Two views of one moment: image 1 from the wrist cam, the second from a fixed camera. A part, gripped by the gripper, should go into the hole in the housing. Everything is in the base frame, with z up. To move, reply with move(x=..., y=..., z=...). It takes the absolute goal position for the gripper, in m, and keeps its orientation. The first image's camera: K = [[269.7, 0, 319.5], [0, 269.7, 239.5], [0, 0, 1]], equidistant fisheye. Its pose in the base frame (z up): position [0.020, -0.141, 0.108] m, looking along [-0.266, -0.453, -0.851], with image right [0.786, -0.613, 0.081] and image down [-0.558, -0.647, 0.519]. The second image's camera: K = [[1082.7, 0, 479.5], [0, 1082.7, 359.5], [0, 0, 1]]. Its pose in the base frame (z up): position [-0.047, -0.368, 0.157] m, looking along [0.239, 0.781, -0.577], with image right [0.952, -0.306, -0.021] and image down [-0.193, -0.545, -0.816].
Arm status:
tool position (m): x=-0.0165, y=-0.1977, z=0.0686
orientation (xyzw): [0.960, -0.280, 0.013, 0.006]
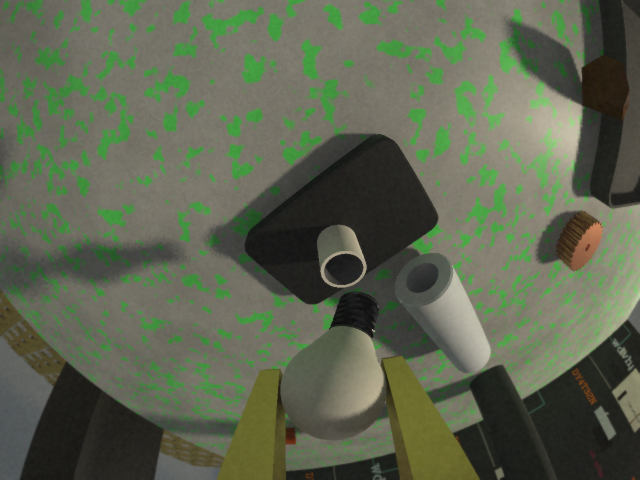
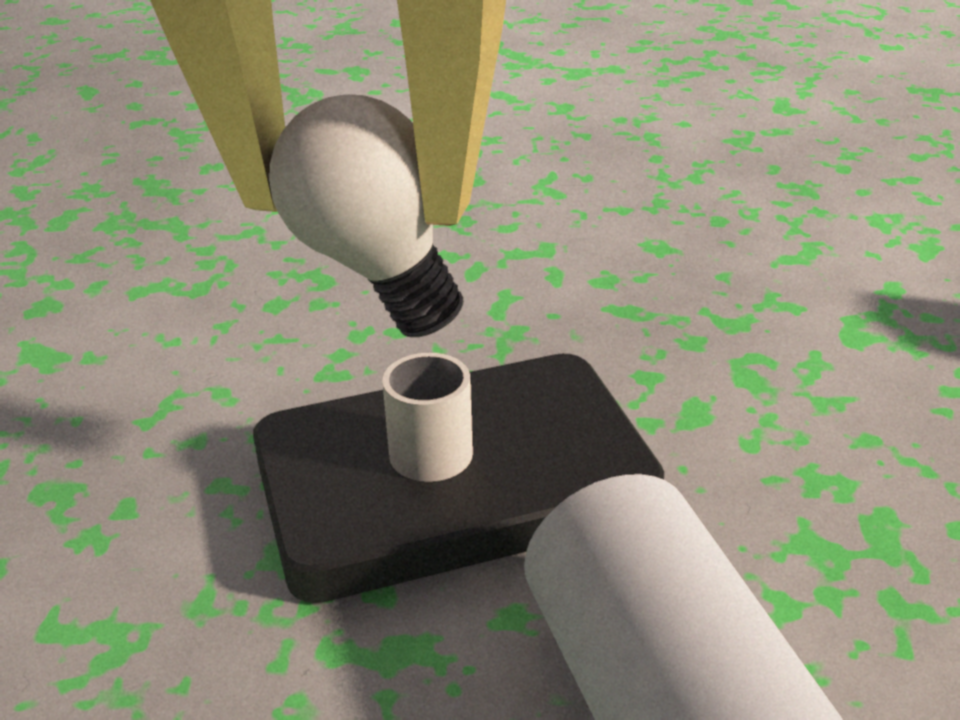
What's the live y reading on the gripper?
-0.1977 m
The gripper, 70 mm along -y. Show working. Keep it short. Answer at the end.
Now at x=-0.0165, y=-0.1977, z=0.0686
Move by x=0.0000, y=-0.0700, z=0.0000
x: -0.0165 + 0.0000 = -0.0165
y: -0.1977 - 0.0700 = -0.2677
z: 0.0686 + 0.0000 = 0.0686
=> move(x=-0.0165, y=-0.2677, z=0.0686)
